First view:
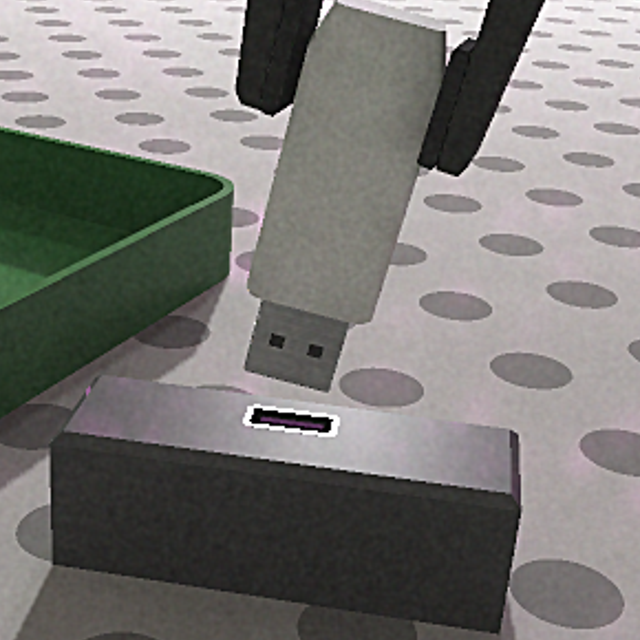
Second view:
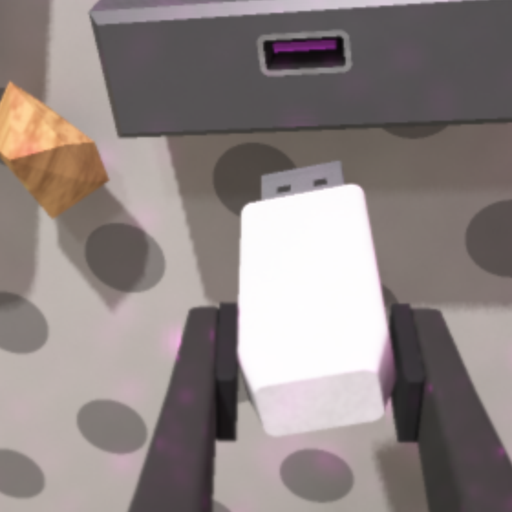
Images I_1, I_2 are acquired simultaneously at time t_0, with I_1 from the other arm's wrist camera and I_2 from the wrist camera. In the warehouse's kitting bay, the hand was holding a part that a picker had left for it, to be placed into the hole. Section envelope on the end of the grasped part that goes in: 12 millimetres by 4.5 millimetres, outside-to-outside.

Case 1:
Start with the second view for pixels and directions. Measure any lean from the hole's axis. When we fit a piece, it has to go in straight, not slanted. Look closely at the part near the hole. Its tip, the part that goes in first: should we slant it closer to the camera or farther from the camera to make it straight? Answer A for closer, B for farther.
A

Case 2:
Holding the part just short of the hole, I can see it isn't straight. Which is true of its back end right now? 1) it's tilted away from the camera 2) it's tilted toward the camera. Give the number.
2

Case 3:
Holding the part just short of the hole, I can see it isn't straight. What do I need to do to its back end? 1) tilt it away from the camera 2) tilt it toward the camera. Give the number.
1

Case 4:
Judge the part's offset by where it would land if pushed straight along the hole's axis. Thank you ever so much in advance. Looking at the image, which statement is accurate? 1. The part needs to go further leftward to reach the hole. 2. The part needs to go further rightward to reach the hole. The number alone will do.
1

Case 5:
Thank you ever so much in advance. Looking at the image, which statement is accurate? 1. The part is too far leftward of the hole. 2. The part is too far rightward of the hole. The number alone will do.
2

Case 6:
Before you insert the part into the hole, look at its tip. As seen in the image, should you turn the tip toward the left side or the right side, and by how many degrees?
The right side, 10 degrees

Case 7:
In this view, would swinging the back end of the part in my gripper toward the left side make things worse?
No

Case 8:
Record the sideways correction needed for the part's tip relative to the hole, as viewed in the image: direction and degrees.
Right, 10°

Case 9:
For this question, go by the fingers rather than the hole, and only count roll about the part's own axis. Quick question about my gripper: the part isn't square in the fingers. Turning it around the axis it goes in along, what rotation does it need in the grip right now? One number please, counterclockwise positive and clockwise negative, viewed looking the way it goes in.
-13°

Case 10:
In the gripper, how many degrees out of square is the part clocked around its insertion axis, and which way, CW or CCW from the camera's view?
13° CCW

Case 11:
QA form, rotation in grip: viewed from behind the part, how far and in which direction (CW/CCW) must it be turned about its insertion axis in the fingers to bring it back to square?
13° CW

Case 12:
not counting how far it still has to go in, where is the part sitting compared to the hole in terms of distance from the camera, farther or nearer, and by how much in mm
farther, 12.6 mm

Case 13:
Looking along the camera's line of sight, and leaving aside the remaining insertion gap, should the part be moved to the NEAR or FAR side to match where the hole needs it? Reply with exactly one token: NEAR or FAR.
NEAR

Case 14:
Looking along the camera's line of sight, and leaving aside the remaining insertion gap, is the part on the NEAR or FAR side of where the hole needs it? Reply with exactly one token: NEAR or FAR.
FAR

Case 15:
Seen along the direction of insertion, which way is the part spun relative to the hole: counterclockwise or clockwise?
It's spun counterclockwise.
